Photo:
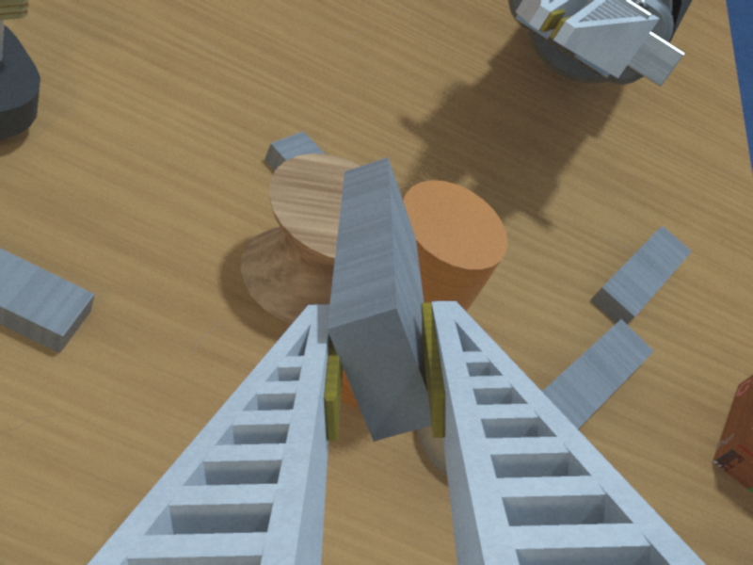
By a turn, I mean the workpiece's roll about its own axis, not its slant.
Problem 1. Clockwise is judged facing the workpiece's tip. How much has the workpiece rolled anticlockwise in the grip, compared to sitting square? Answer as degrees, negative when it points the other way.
-17

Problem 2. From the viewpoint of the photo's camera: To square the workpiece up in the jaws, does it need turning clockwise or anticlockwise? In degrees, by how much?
17° clockwise

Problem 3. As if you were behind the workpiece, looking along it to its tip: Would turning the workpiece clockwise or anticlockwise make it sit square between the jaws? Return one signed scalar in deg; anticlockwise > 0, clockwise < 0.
-17

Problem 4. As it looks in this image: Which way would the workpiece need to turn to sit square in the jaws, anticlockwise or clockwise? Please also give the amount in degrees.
17° clockwise
